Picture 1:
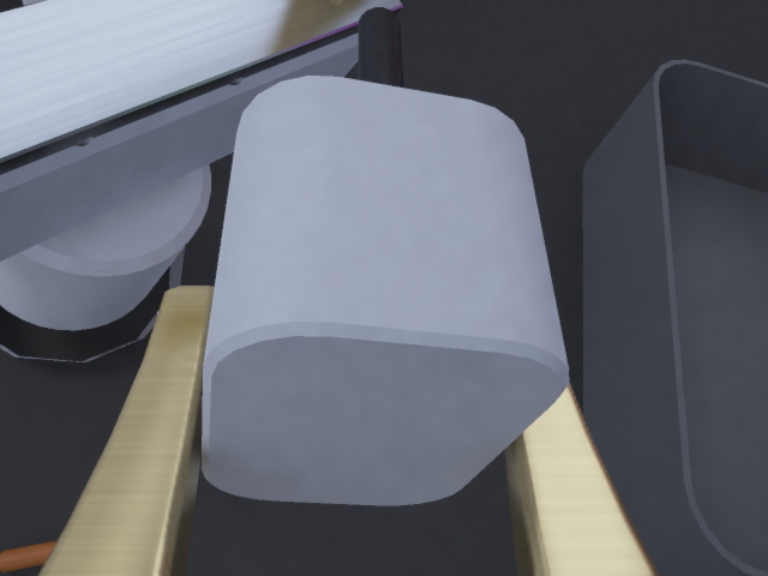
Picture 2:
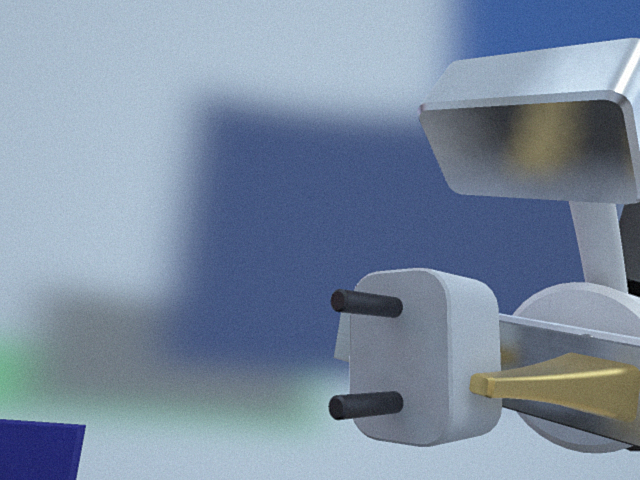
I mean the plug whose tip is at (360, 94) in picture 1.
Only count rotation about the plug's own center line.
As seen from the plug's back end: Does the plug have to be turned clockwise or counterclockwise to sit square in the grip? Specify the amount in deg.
counterclockwise, 11°

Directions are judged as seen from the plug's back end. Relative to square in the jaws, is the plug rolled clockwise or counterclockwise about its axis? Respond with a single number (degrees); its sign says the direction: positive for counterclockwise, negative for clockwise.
-11
